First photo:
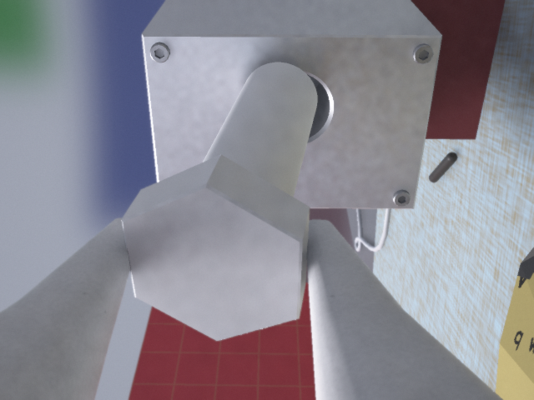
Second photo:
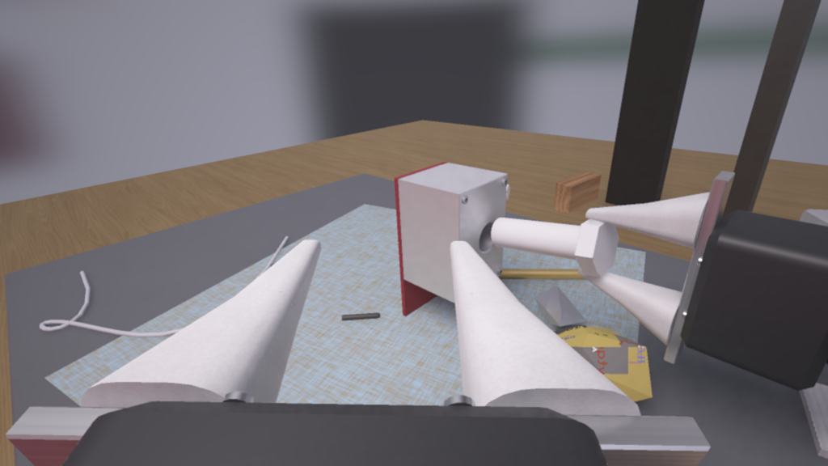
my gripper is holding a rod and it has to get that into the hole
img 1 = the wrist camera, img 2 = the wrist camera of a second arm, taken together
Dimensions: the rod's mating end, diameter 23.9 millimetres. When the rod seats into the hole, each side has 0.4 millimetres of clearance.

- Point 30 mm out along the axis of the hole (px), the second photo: (521, 247)
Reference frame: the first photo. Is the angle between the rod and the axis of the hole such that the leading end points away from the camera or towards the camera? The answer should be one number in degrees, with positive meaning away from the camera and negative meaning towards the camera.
-2
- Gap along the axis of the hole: 6.7 mm
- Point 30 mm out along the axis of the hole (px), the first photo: (295, 149)
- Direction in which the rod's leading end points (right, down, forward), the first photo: [0.19, -0.56, 0.81]
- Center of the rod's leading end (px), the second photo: (500, 232)
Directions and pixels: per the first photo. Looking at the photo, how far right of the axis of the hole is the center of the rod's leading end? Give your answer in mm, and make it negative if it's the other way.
-4.0
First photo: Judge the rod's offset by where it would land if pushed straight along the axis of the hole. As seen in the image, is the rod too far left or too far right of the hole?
Too far left
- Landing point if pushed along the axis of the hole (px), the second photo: (493, 230)
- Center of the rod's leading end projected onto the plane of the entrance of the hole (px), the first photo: (279, 90)
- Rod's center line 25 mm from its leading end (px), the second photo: (527, 235)
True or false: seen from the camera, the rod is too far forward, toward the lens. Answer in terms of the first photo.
True
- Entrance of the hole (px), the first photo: (293, 109)
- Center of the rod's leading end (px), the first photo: (279, 98)
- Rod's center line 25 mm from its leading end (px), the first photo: (265, 134)
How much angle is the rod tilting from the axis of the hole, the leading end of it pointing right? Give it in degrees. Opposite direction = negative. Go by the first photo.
10
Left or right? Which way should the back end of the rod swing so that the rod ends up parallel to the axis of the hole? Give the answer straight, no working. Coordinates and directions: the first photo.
Right
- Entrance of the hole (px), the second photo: (488, 237)
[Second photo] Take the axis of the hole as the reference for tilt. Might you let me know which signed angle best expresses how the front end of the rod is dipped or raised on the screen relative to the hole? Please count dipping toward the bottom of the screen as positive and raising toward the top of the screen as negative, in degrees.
+7°
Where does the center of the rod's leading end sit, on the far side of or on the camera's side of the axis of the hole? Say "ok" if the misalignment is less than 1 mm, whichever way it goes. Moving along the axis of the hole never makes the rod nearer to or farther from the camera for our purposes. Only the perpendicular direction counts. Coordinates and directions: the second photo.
Far side
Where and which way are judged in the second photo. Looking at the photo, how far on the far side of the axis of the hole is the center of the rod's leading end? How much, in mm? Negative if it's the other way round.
3.5
